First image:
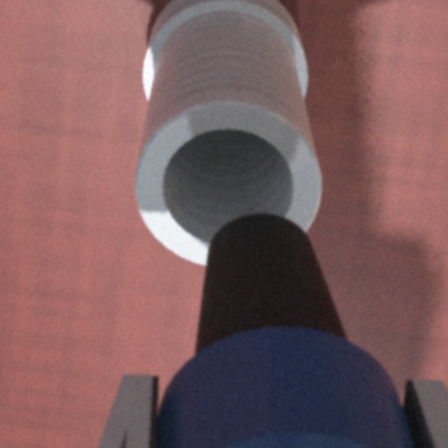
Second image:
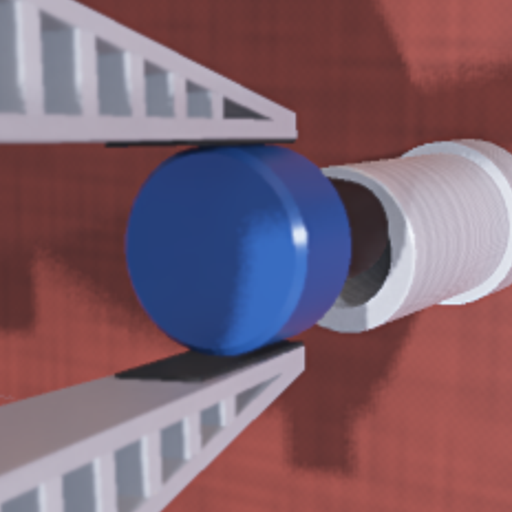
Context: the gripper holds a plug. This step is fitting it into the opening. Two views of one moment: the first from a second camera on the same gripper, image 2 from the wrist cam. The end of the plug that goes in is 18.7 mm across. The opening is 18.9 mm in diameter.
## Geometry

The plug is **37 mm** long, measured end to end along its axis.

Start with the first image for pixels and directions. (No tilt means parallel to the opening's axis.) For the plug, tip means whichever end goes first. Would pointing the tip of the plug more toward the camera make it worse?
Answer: Yes
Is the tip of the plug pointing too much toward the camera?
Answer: Yes
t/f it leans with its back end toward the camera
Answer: false
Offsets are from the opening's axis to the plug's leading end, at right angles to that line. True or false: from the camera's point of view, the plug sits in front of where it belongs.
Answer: False
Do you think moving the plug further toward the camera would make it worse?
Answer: No
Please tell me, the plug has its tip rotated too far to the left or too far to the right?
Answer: Too far to the left.
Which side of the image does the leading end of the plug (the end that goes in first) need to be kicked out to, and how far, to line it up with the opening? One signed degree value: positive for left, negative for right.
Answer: -1.7°
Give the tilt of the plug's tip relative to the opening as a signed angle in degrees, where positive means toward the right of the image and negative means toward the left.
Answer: -1.7°
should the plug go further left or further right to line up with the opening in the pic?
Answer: further left
